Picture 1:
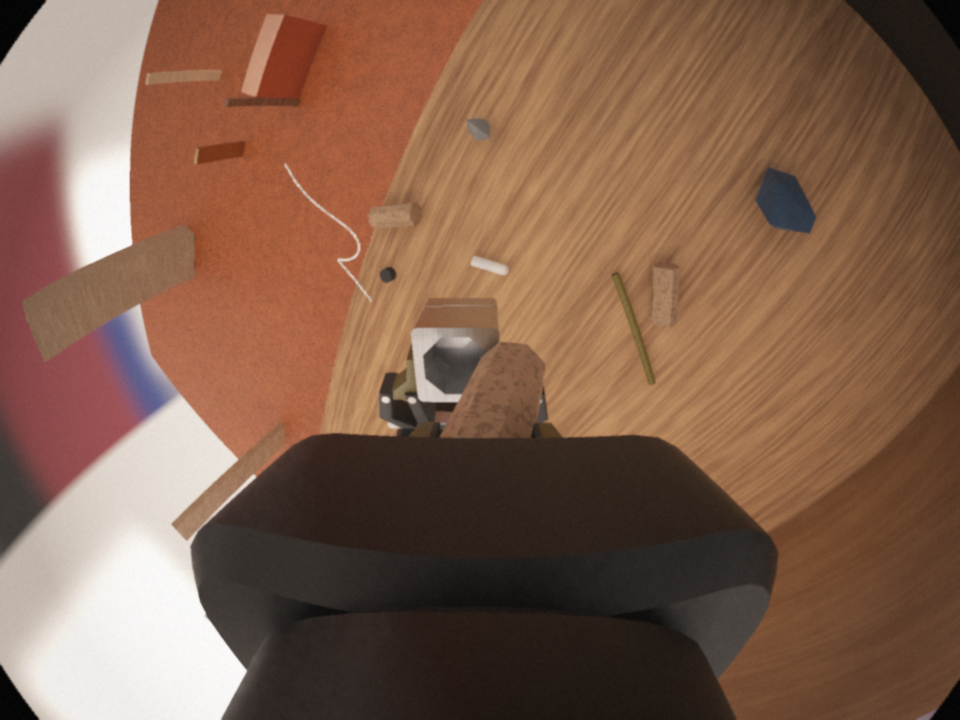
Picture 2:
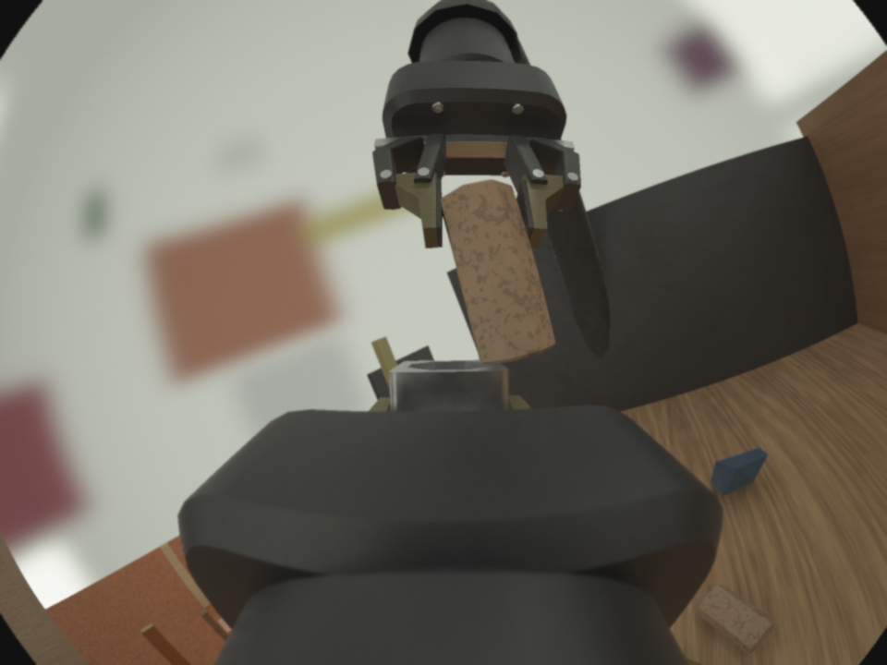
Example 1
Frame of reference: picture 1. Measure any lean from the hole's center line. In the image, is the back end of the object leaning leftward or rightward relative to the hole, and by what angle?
Leftward, 13°
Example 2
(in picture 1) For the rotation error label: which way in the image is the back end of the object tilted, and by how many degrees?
Left, 13°
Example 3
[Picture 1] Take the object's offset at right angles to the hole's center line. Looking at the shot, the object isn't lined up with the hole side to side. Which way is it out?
Right
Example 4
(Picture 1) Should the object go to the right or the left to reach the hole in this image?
The left
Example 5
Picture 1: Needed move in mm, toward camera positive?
-1 mm
